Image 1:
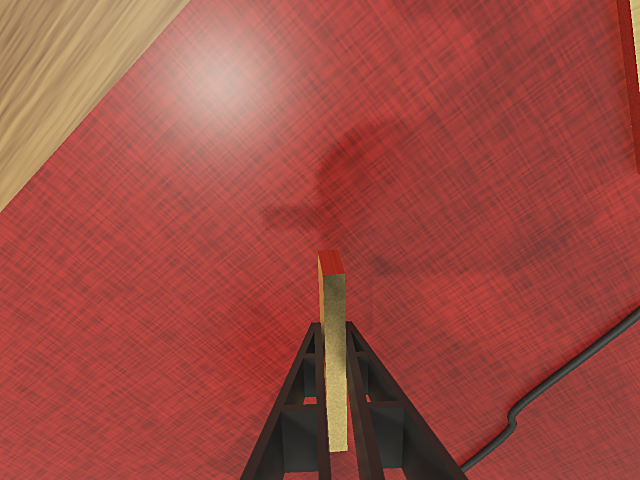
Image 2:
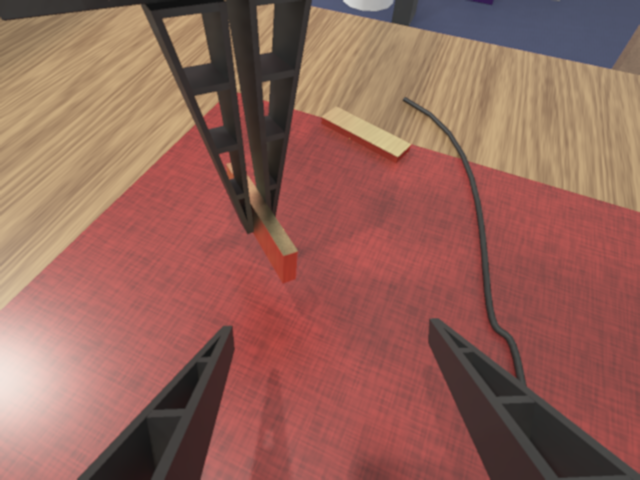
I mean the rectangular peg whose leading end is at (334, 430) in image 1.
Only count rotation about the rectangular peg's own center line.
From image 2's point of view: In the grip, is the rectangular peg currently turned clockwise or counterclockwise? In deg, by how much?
clockwise, 3°
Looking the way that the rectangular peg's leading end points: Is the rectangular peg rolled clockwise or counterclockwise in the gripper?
counterclockwise
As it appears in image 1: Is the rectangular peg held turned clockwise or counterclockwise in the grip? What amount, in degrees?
counterclockwise, 3°
